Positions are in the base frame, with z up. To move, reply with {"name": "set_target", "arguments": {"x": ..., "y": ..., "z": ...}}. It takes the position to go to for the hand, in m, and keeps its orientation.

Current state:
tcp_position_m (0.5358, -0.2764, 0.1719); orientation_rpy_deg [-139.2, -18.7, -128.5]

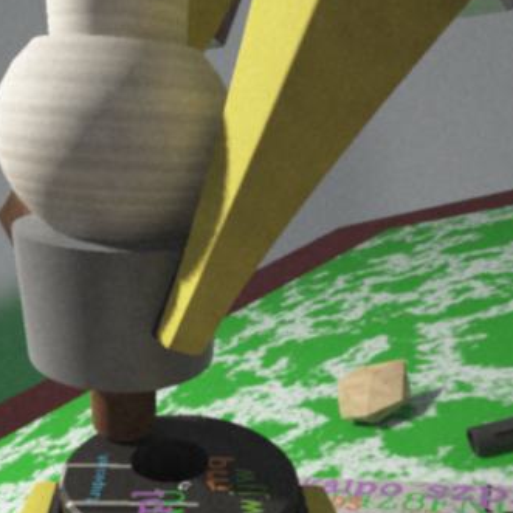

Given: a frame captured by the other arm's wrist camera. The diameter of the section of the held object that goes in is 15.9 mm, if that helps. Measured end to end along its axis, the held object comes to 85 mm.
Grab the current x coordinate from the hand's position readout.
0.5358 m
